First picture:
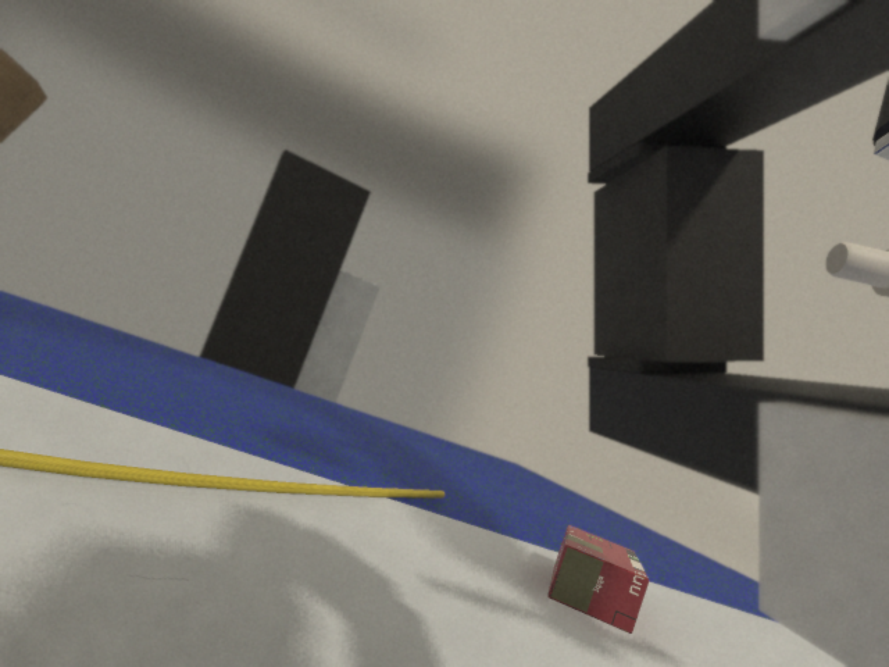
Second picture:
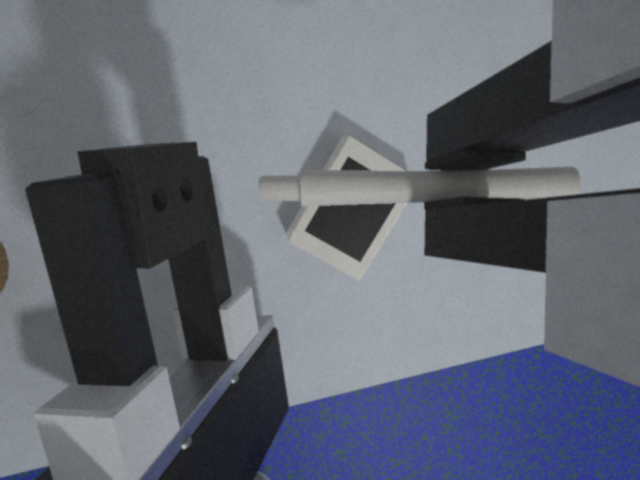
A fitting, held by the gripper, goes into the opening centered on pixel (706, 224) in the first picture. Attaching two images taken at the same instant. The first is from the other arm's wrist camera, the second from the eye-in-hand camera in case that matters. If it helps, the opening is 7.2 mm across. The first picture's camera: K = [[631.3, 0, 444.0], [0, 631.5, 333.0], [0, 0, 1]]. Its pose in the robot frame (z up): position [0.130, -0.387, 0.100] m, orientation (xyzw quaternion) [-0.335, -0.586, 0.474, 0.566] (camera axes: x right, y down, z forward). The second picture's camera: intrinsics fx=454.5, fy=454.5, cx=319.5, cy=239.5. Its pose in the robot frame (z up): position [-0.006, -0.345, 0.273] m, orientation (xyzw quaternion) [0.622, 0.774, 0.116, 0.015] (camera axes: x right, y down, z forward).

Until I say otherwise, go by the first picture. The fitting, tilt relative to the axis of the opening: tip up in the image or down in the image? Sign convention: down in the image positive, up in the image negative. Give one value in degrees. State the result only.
-11.4
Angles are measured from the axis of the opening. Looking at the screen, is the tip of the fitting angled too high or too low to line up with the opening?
Too high
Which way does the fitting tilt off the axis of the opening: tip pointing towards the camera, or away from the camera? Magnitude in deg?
Away, 4.1°
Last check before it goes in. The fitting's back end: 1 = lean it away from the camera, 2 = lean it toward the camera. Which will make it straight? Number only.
1
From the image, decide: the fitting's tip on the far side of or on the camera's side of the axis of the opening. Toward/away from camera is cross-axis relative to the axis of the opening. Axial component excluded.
Far side
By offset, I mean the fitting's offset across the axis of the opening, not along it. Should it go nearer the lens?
Yes
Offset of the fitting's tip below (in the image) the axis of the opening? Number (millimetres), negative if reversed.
+6
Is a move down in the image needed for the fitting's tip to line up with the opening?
No
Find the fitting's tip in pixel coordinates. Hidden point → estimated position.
(836, 258)
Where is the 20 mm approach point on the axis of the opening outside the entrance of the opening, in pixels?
(808, 226)
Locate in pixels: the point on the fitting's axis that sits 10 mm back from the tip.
(885, 269)
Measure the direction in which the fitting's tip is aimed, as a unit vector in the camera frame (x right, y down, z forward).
[-0.98, -0.21, -0.08]
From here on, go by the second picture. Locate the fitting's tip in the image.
(260, 188)
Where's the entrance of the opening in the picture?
(159, 199)
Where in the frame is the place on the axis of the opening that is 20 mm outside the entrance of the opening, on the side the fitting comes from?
(227, 198)
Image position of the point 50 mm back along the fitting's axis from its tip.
(448, 186)
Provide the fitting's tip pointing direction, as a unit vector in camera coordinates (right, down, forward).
[-1.00, 0.01, 0.03]
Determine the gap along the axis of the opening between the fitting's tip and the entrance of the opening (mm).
27 mm
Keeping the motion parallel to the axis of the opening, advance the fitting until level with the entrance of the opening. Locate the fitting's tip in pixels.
(170, 190)
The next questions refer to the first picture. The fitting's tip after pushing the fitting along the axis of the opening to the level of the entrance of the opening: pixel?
(701, 256)
